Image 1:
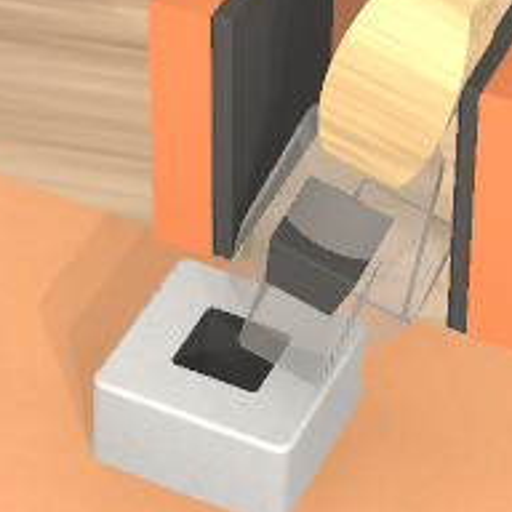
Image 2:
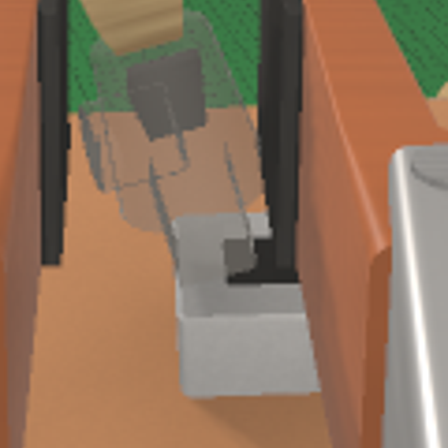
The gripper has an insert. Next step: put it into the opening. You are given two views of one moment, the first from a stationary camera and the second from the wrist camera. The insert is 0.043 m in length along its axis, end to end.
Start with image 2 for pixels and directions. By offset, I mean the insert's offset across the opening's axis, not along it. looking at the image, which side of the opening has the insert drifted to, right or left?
left

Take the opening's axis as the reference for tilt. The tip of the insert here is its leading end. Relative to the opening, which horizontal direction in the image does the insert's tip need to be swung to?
Left

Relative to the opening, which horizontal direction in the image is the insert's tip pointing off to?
Right

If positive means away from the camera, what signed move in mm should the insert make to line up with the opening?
+2.2 mm

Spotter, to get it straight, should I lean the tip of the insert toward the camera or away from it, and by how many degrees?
Away from the camera, 3°

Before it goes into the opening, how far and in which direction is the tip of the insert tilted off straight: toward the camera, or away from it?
3° toward the camera
